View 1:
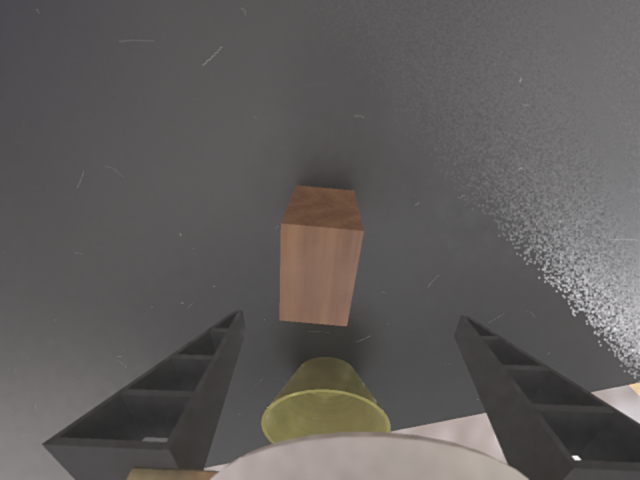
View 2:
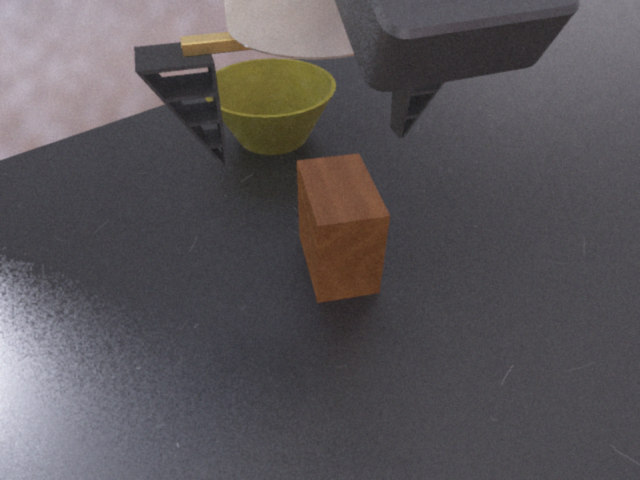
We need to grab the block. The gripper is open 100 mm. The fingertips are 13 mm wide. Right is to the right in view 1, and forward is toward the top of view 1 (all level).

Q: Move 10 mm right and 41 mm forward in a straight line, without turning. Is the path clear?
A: Yes.
